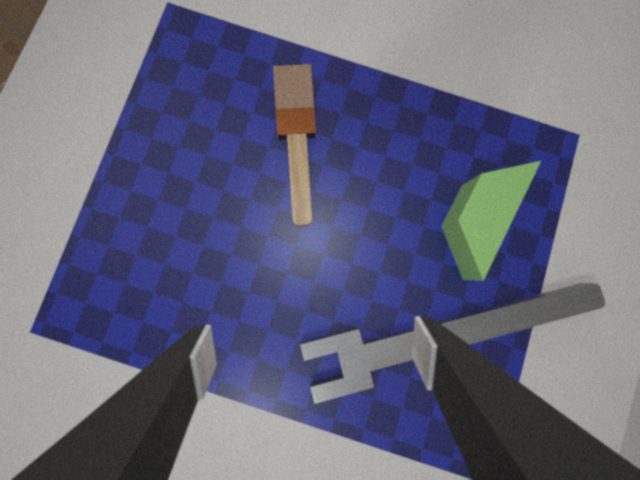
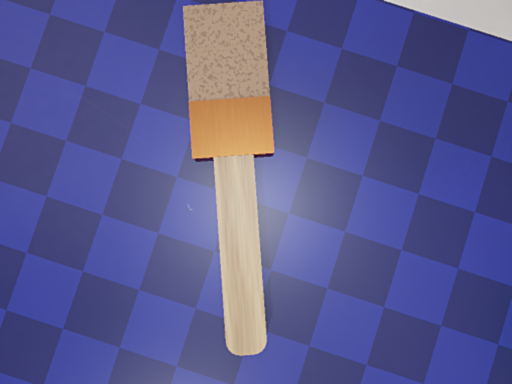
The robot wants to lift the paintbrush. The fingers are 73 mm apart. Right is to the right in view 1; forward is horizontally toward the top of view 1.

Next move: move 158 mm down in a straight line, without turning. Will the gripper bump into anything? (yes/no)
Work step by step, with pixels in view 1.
Path of the gripper's tip: (314, 340) to (313, 301)
Height above the table: 187 mm to 29 mm
Nothing is in the way.
Answer: no
